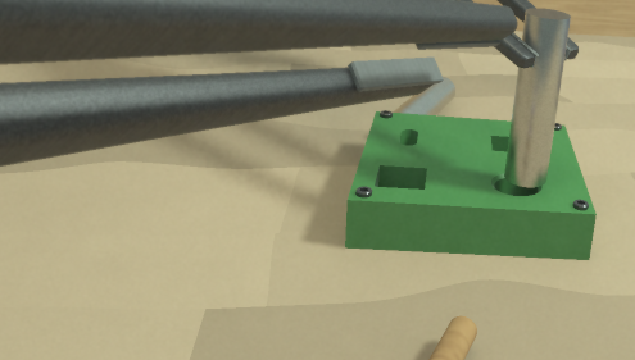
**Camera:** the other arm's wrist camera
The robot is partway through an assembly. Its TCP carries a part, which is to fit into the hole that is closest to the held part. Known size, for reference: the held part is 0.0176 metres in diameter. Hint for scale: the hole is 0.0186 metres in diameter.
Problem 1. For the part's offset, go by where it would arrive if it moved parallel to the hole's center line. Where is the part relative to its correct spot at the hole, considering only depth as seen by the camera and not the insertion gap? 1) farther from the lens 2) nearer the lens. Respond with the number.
2

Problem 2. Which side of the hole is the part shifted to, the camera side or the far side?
The camera side, 3.1 mm.

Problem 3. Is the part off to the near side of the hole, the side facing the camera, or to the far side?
near

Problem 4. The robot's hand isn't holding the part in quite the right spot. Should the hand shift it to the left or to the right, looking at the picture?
It should shift it to the left.

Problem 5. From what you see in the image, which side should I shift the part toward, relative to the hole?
The left
